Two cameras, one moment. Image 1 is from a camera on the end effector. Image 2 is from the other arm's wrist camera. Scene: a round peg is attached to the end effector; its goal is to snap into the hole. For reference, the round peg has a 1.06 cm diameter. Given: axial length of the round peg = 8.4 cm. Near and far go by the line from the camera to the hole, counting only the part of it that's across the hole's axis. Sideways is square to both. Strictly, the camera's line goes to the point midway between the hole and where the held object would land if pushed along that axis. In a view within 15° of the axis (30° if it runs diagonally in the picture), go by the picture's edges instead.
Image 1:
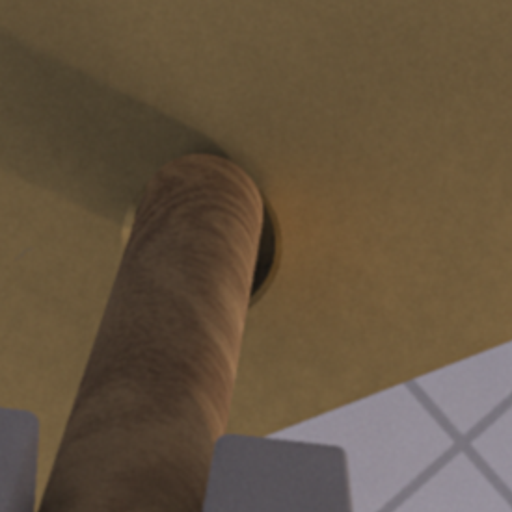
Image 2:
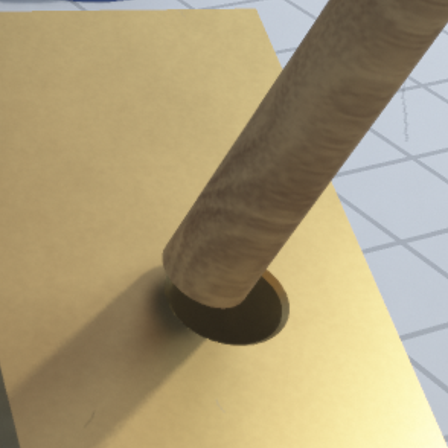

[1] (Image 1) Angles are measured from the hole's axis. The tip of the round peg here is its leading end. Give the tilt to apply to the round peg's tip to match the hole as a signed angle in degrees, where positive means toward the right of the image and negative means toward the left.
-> +4°

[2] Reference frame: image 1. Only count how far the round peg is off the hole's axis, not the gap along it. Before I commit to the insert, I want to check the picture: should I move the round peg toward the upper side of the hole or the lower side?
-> Move it toward the lower side in the picture.

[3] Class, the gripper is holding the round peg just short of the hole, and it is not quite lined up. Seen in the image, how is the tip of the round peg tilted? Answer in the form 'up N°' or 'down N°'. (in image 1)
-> up 12°

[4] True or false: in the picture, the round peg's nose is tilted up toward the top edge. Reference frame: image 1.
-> True
